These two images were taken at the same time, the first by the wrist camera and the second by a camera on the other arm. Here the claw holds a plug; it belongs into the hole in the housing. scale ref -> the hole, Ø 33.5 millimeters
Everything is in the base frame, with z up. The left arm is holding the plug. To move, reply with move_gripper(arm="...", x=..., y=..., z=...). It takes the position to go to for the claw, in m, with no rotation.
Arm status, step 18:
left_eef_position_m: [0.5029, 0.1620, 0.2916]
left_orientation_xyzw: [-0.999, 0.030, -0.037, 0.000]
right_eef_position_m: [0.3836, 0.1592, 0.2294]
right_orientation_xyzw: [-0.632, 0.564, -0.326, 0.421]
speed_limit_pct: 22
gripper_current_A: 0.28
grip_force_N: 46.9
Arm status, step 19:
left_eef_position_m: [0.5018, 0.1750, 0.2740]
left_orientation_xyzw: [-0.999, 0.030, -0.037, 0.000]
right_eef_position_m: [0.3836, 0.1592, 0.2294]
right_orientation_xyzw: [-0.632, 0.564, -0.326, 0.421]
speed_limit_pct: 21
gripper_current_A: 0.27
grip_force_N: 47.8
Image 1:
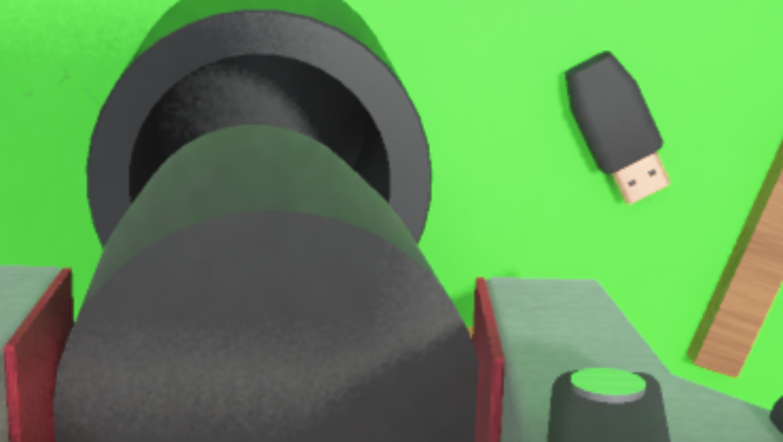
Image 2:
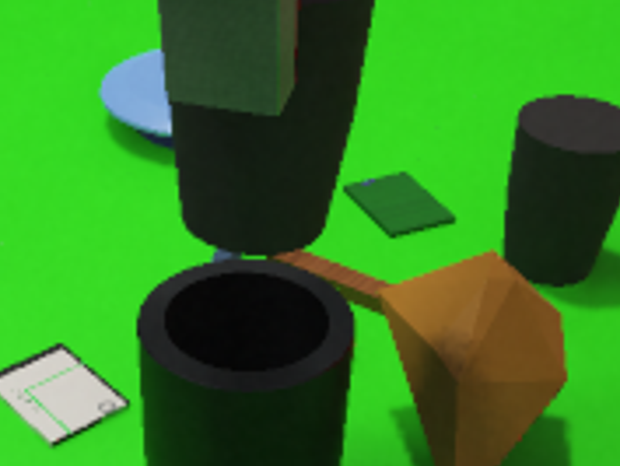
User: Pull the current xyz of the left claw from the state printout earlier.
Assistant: [0.5018, 0.1750, 0.2740]

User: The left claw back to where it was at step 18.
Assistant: move_gripper(arm="left", x=0.5029, y=0.1620, z=0.2916)

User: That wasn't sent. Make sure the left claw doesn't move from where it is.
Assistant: move_gripper(arm="left", x=0.5018, y=0.1750, z=0.2740)
